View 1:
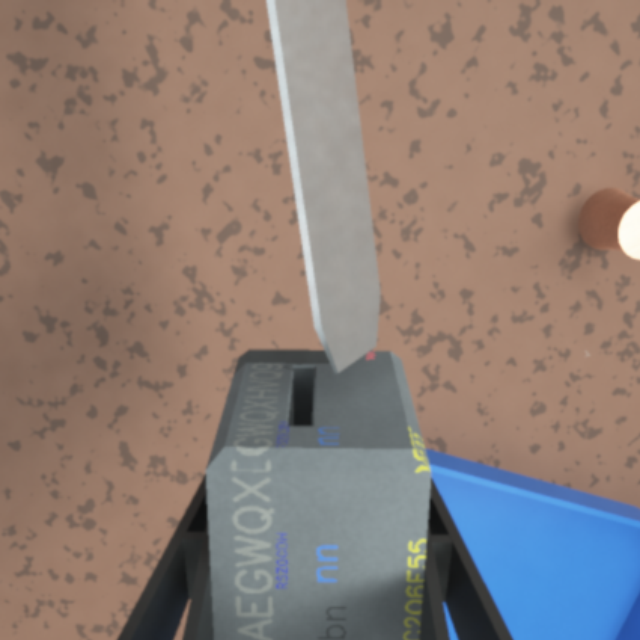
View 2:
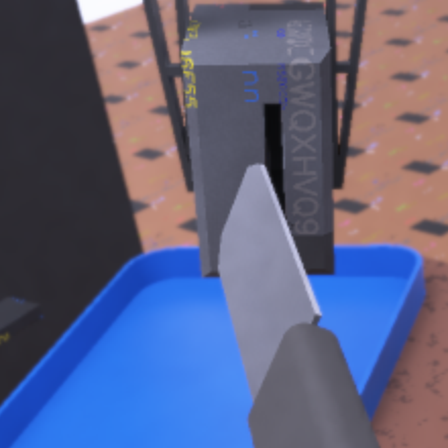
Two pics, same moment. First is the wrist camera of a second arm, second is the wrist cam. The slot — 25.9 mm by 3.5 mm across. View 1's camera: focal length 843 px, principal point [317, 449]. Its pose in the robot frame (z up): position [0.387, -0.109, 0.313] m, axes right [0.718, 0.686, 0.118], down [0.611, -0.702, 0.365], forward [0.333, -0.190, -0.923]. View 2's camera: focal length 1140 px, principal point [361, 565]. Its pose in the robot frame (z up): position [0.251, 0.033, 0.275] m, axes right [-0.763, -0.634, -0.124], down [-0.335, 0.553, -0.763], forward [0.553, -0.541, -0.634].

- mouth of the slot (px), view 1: [302, 393]
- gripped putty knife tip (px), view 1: [356, 359]
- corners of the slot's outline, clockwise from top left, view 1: [293, 365], [314, 366], [312, 425], [287, 425]
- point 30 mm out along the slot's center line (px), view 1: [302, 190]
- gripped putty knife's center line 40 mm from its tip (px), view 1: [320, 86]
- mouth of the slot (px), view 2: [275, 169]
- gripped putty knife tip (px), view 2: [235, 202]
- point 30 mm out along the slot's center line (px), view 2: [274, 219]
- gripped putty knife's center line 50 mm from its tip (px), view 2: [272, 319]
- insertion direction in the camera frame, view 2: [-0.06, -0.59, 0.80]
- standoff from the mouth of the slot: 4 mm
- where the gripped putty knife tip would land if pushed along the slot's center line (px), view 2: [236, 195]
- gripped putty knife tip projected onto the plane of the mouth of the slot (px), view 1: [355, 381]
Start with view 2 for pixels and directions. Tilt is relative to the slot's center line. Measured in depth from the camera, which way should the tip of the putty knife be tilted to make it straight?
Away from the camera
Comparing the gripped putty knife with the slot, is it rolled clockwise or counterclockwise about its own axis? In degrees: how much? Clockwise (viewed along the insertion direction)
clockwise, 25°
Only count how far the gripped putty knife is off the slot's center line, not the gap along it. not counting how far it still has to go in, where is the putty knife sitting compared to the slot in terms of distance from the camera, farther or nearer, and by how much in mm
farther, 6 mm
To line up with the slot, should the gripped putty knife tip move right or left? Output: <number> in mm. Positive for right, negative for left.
8
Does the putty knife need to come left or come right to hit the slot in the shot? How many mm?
Right, 8 mm
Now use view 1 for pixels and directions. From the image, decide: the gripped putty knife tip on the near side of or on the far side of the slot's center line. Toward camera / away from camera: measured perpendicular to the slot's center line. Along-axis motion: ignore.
far side
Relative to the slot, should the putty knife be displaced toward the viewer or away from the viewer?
Toward the viewer
